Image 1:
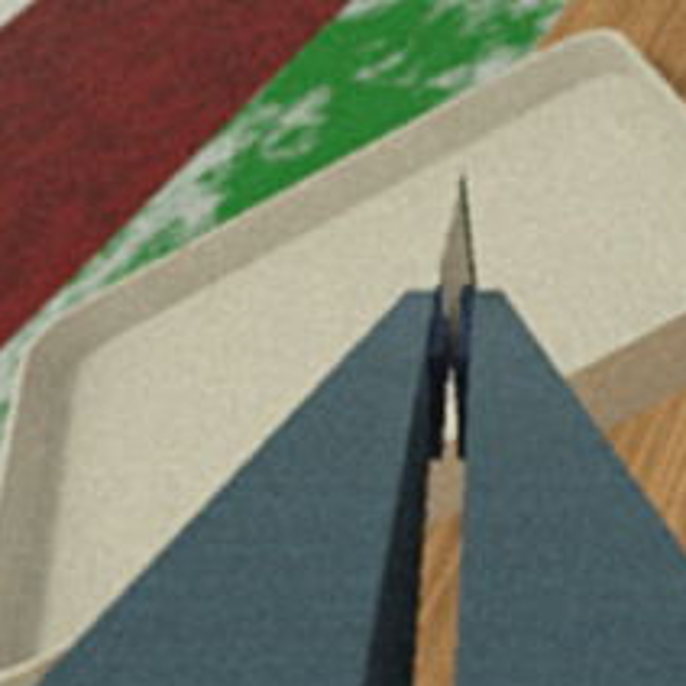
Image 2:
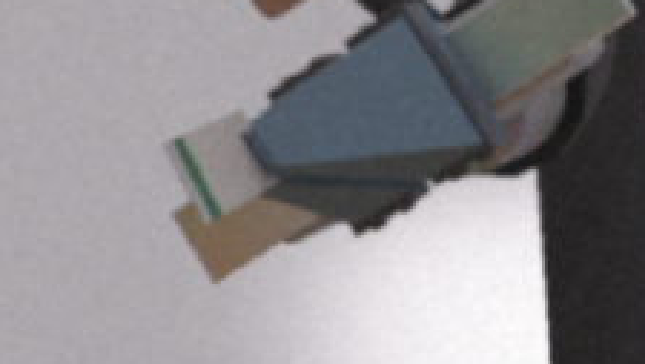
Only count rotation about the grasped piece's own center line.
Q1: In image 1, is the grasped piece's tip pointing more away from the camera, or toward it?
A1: Away
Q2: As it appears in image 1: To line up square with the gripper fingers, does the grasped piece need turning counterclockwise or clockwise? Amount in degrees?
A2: Clockwise, 6.0°
